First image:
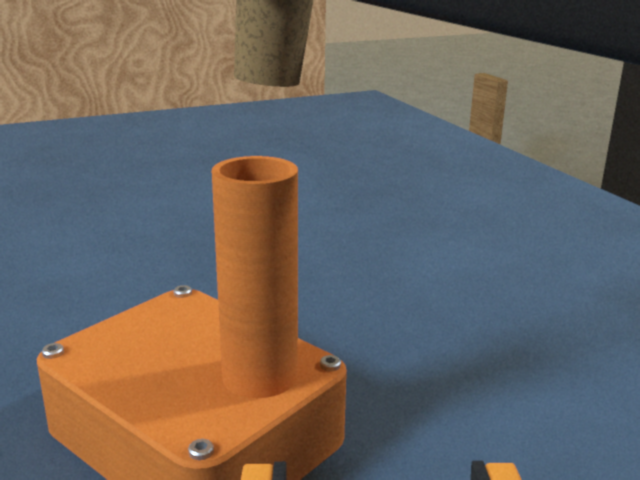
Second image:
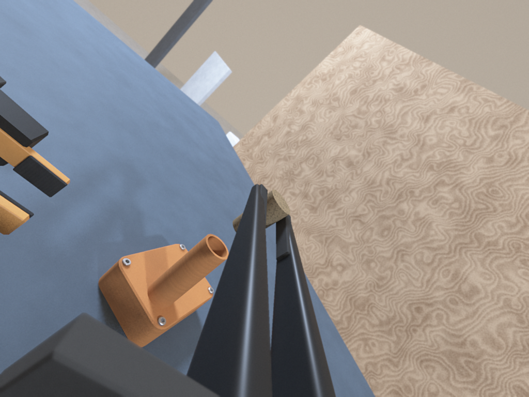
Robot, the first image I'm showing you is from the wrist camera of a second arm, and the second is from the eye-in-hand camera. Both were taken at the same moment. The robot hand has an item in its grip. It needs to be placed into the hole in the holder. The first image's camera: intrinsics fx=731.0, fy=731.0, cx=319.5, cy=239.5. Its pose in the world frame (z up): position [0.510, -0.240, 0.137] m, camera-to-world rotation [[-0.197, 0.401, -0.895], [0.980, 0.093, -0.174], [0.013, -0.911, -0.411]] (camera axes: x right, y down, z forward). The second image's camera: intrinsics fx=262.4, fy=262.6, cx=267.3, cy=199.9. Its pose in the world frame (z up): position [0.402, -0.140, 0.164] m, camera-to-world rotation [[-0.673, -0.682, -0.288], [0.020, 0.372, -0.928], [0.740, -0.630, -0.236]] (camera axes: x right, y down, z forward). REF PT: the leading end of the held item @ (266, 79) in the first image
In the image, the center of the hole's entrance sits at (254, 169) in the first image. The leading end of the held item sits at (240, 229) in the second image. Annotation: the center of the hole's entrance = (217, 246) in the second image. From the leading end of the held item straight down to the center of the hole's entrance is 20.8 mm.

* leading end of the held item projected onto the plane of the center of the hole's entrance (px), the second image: (217, 249)
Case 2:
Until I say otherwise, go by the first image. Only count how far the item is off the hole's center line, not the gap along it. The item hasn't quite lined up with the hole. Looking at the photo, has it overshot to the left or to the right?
It has overshot to the right.
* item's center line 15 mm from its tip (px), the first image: (273, 8)
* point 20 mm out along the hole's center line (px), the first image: (252, 82)
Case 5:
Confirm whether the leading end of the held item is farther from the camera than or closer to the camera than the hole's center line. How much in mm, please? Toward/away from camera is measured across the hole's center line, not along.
closer, 1 mm
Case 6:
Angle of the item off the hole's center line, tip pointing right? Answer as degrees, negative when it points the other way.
-7
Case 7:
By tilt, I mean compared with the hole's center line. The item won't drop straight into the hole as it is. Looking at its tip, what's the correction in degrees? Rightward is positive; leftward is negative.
+7°
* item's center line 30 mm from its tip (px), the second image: (279, 202)
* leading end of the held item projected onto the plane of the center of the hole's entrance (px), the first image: (268, 169)
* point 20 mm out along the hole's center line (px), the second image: (239, 227)
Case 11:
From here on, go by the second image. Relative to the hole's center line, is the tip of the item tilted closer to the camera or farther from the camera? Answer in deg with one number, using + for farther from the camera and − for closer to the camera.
4
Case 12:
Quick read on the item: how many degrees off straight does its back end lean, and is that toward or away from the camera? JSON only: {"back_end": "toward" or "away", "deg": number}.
{"back_end": "toward", "deg": 4}
